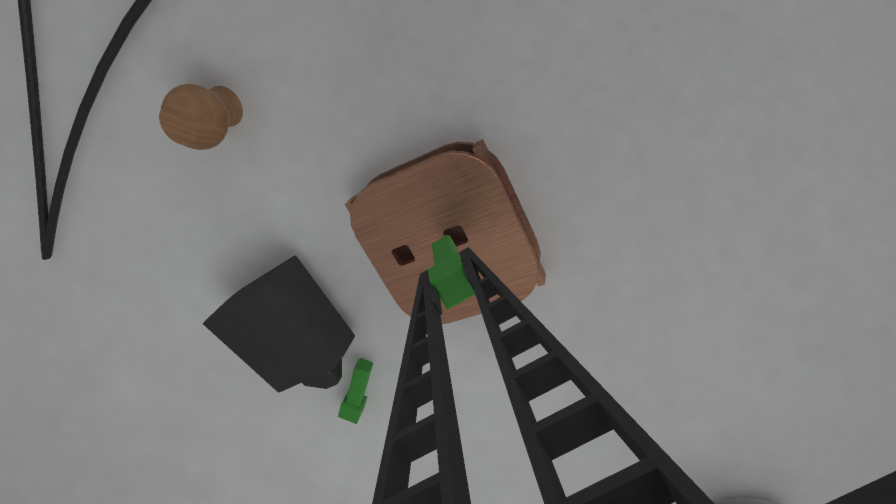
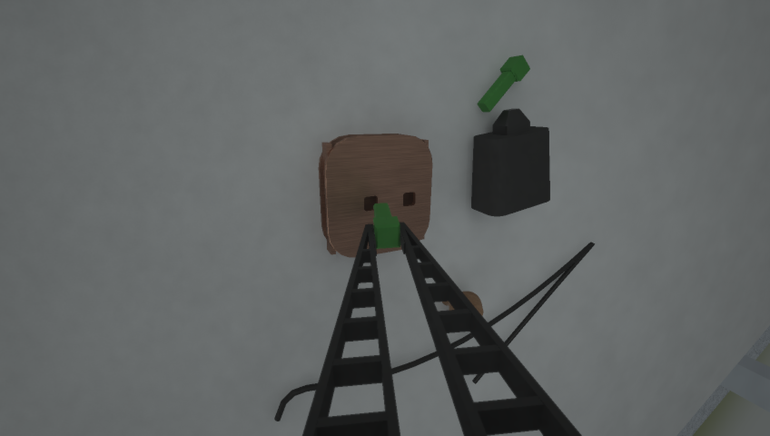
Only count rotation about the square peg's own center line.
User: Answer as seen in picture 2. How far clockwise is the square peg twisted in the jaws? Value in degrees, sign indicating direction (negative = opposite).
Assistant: 0

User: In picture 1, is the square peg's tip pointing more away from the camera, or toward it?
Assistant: Away
